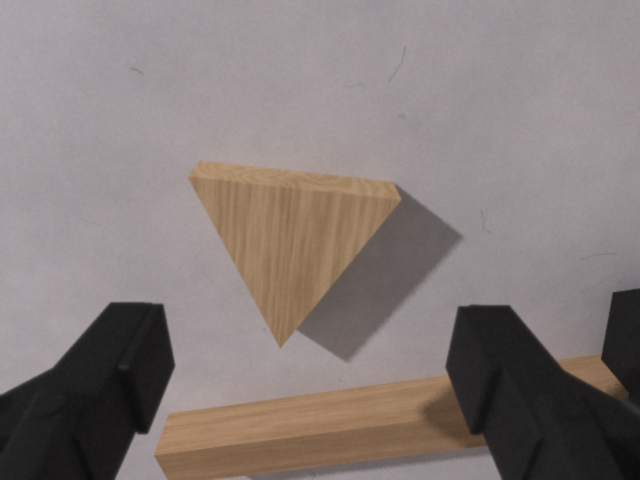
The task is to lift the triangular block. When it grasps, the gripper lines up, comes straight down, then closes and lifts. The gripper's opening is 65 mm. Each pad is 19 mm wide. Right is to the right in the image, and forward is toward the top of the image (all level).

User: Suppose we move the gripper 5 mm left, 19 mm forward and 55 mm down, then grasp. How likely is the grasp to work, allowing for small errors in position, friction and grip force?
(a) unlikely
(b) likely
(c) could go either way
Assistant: a
